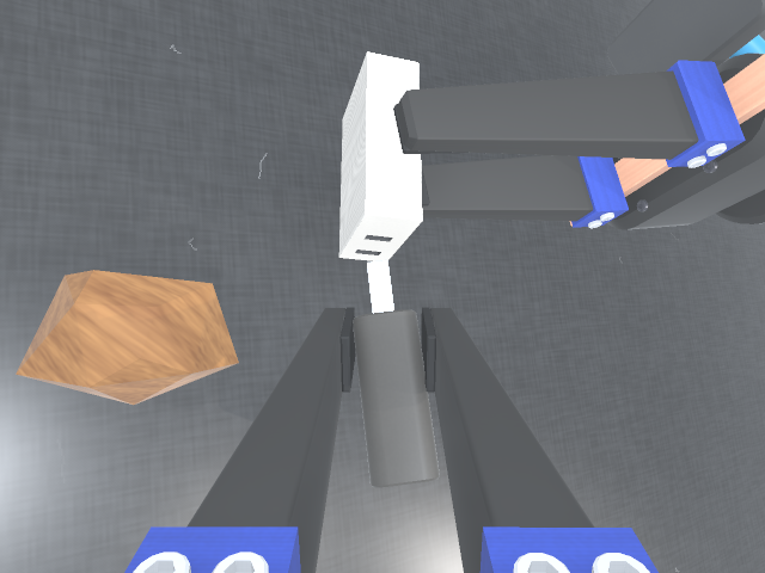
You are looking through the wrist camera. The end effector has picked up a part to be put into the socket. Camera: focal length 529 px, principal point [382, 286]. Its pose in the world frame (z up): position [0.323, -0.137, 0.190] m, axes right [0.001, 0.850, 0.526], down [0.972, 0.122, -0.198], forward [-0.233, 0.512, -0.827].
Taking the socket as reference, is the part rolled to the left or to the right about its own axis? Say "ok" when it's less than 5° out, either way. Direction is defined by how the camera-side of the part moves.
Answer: Left
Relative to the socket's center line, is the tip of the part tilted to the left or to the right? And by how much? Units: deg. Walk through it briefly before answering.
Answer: Tip at [377, 267]
50 mm back along its center line: [398, 434]
If it were straight, that would be at [377, 436]
The difference has a component of 21.9 px to the right
At about 3.55 px/mm, that's 21.9 / 3.55 = 6.2 mm
Its back end leans asin(6.2 / 50) = 7° that way, so its tip points to the left
Answer: Left, 7°
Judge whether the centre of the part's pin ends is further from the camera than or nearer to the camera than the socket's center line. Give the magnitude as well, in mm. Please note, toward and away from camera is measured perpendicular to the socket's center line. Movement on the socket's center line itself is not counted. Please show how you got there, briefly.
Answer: Tip at [377, 267], socket at [373, 245]
Gap along the axis ≈ 8.9 mm
Pushed straight in, it lands at [377, 240]
Its miss has a component of 4.8 px nearer to the camera
Scale that way ≈ 1.19 px/mm
Offset = 4.8 / 1.19 = 4.0 mm
Answer: Nearer, 4.0 mm
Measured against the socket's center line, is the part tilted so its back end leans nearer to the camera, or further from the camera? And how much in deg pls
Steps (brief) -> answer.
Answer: If it were straight, the part would be seen about 71° from end-on
It's seen about 73° from end-on
Its back end leans 73 - 71 = 2° further from the camera, so its tip points nearer to the camera
Answer: Further, 2°
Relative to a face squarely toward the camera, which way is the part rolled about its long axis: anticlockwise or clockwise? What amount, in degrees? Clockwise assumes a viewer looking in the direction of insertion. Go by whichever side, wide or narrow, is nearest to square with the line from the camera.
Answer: Clockwise, 1°
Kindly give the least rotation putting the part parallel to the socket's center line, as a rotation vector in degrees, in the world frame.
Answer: [0, 2, -7]
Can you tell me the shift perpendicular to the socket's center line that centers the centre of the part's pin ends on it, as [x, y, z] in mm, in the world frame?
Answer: [0.3, 0.9, -4.2]
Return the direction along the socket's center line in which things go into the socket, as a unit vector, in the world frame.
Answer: [-1.00, 0.04, -0.06]
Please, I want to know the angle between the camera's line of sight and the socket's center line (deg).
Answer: 68°
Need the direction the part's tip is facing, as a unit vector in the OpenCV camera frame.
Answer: [-0.12, -0.96, 0.26]
